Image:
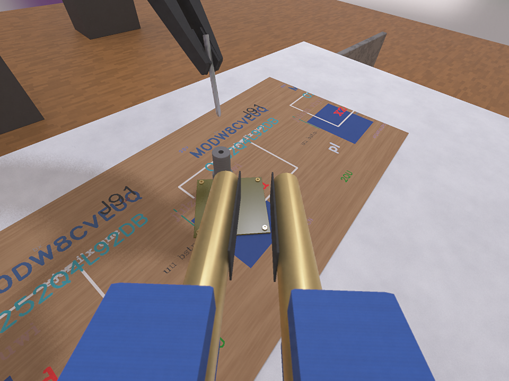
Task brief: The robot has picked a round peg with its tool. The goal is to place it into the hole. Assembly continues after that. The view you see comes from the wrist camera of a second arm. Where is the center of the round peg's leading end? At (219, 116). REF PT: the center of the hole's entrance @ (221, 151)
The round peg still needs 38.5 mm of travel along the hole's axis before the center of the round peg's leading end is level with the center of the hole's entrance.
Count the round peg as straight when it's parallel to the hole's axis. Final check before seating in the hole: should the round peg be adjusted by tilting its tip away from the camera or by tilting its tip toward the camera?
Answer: It should be adjusted by tilting its tip 18° away from the camera.
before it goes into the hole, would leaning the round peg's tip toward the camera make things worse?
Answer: yes
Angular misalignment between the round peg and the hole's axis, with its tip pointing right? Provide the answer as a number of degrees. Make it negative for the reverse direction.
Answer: 5
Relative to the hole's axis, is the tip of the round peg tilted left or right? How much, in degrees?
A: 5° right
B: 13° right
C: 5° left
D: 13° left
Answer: A
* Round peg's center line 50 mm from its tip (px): (207, 47)
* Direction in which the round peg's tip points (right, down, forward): [0.09, 0.83, 0.54]
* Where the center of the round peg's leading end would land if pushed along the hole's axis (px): (221, 151)
